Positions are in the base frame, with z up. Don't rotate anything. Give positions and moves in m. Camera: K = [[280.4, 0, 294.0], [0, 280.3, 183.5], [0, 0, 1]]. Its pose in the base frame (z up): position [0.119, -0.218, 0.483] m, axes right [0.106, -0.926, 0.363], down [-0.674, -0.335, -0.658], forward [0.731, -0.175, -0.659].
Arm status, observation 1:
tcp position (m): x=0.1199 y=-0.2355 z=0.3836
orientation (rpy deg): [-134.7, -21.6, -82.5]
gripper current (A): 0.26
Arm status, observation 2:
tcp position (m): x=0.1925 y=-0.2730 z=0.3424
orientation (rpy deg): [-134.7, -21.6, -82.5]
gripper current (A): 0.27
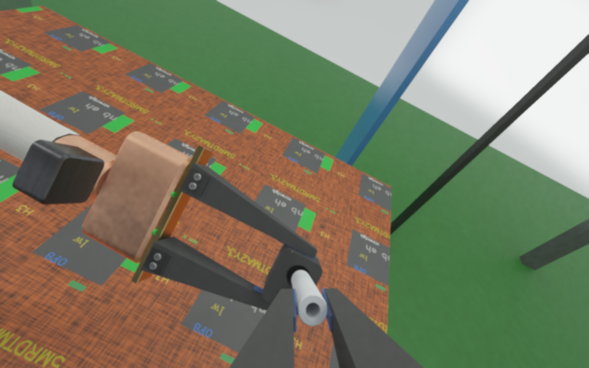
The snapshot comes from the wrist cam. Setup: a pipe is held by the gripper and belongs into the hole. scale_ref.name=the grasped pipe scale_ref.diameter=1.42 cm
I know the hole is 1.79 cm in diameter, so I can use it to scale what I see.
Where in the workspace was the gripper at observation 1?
x=0.1199 y=-0.2355 z=0.3836
